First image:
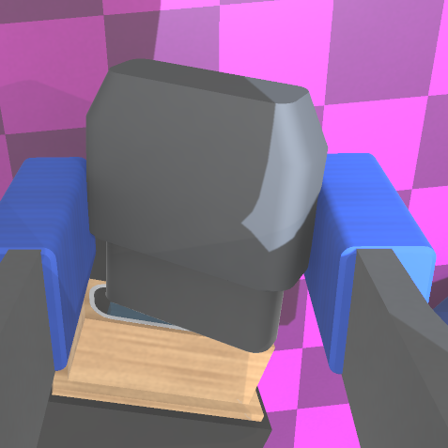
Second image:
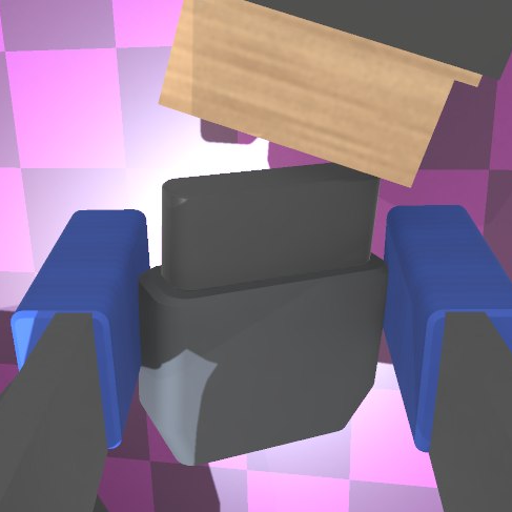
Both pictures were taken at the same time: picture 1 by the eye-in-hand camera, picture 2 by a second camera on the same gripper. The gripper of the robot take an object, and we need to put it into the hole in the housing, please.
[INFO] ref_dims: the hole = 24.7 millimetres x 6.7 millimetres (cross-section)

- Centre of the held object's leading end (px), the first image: (187, 315)
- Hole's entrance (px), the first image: (178, 312)
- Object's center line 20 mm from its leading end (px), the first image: (197, 179)
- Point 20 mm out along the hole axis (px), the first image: (222, 191)
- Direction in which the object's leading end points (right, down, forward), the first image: [-0.03, 0.87, 0.49]
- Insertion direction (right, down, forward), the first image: [-0.26, 0.82, 0.50]
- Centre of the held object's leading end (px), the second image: (275, 177)
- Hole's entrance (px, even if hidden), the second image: (288, 136)
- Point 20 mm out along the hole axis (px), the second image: (236, 296)
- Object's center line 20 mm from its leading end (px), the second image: (262, 343)
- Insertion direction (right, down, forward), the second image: [0.26, -0.86, -0.44]
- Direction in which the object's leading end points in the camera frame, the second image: [0.03, -0.89, -0.46]
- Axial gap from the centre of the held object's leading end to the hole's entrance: 0.33 cm
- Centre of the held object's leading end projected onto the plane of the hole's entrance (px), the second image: (285, 147)
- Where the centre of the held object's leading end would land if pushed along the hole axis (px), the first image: (180, 334)
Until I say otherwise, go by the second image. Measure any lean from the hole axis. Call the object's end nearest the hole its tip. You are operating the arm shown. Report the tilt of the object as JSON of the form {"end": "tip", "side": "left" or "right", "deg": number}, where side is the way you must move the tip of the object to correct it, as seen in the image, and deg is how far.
{"end": "tip", "side": "right", "deg": 13}
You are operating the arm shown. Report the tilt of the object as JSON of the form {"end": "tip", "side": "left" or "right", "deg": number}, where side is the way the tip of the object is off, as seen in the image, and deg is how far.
{"end": "tip", "side": "left", "deg": 13}
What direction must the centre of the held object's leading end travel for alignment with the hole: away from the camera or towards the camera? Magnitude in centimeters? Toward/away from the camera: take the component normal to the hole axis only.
0.51 cm away
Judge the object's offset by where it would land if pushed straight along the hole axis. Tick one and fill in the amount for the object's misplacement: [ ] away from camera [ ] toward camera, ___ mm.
Toward camera, 5.1 mm
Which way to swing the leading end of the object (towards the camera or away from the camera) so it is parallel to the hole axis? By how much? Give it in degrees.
3° away
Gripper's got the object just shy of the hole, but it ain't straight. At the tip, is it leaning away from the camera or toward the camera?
Toward
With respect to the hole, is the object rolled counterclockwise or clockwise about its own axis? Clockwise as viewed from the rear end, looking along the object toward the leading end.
Clockwise
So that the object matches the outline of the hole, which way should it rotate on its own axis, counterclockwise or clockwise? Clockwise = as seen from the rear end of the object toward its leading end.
Counterclockwise
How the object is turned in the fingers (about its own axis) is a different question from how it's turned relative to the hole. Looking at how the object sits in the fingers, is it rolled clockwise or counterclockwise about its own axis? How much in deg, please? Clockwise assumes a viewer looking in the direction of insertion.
27° clockwise
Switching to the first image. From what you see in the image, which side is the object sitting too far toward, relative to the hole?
The right
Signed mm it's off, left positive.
-1.4 mm
